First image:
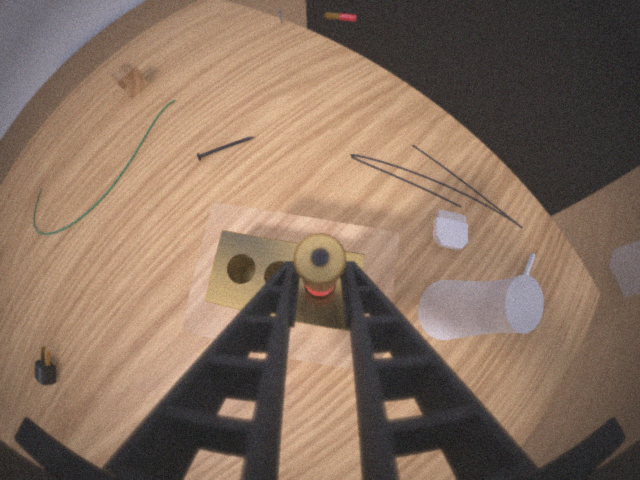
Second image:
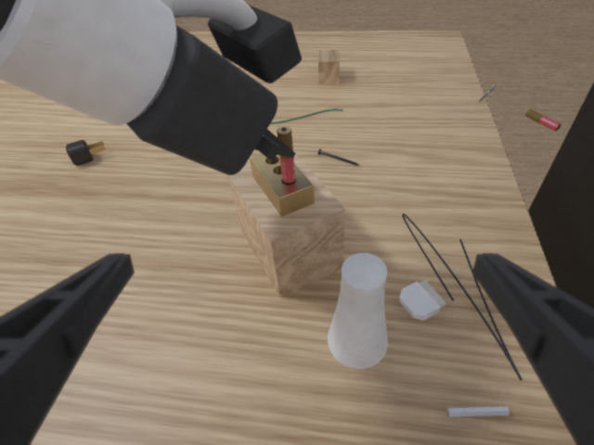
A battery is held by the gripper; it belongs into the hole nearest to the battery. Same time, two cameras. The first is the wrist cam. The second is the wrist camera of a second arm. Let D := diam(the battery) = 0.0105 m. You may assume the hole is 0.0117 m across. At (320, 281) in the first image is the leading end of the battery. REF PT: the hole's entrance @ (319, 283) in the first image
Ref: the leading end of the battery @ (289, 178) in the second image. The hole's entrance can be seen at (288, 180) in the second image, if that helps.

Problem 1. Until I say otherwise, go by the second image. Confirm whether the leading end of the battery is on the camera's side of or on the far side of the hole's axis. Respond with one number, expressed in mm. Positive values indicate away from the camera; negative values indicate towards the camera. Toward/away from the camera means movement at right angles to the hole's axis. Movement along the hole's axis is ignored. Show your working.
Lower end at (289, 178), hole at (288, 180)
Gap along the axis ≈ 1.5 mm
Pushed straight in, it lands at (289, 180)
Its miss has a component of 0.2 px away from the camera
Scale that way ≈ 0.82 px/mm
Offset = 0.2 / 0.82 = 0.2 mm
=> 0.2
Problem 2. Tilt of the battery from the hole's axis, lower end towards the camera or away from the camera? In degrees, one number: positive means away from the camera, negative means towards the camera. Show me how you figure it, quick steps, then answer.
If it were straight, the battery would be seen about 50° from end-on
It's seen about 50° from end-on
Its rear end leans 50 - 50 = 0°
=> 0
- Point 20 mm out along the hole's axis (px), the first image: (319, 277)
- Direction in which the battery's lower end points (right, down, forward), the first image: [0.00, 0.26, 0.96]
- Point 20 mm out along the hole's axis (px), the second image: (286, 159)
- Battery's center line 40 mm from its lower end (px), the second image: (284, 134)
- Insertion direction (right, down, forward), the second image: [0.05, 0.69, 0.72]
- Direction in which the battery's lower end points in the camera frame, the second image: [0.05, 0.69, 0.72]
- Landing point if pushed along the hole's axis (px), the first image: (320, 282)
